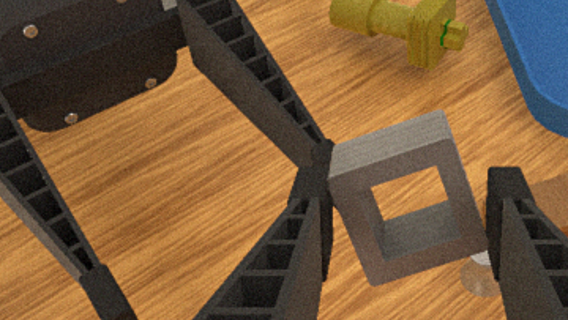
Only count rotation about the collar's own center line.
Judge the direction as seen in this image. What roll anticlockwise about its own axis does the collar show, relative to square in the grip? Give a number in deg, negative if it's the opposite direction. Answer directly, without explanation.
20
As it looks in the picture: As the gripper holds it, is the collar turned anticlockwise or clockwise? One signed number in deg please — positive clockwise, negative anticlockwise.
-20
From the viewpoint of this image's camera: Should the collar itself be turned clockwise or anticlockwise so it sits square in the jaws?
clockwise
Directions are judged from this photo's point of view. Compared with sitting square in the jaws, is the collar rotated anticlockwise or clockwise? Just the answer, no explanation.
anticlockwise
